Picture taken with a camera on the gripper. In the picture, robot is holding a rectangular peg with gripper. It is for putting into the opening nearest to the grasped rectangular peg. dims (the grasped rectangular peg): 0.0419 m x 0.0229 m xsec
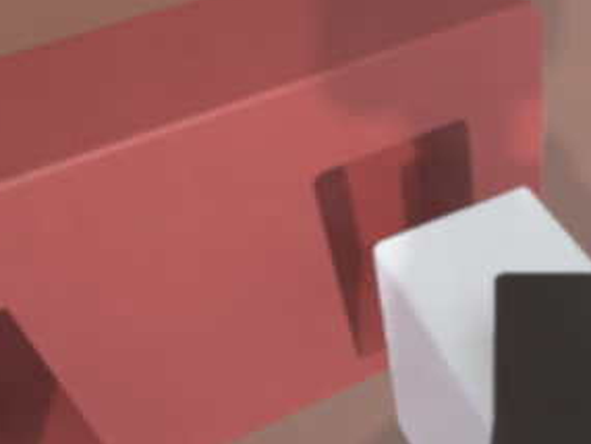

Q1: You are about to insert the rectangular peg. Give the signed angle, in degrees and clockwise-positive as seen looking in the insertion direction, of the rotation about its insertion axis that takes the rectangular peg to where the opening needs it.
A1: -3°
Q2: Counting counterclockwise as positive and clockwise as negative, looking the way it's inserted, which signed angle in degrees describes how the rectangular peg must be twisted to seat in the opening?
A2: 3°
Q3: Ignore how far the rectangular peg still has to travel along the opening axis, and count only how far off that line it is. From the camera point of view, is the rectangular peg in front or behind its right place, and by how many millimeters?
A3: Behind, 1 mm
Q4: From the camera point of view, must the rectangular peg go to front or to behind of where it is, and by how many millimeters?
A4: To front, 1 mm
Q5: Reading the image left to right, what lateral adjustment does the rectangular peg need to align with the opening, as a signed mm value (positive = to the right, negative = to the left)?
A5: -1 mm
